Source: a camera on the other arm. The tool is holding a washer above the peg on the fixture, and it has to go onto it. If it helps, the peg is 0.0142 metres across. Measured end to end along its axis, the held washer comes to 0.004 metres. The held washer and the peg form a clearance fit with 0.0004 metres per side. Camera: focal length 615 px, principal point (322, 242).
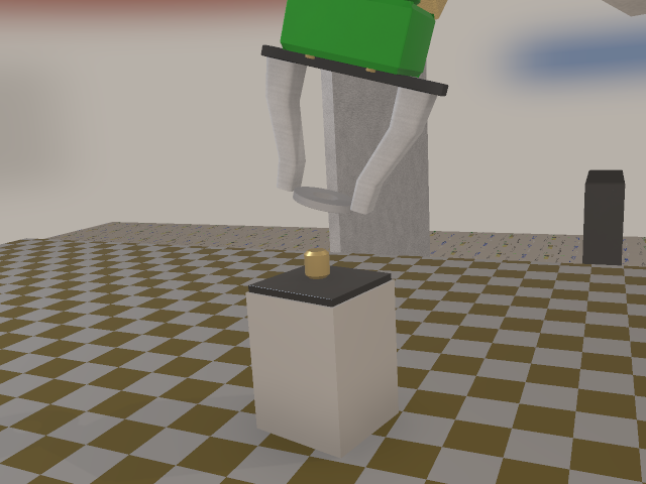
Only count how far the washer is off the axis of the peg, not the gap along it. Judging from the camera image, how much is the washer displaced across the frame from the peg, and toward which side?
5.8 mm toward the right
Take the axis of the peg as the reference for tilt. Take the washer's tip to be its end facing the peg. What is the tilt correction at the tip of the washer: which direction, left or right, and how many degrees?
Right, 15°
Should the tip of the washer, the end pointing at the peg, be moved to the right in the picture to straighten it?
Yes
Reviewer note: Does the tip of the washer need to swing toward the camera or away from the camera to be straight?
The tip needs to swing 6° toward the camera.
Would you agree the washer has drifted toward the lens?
No
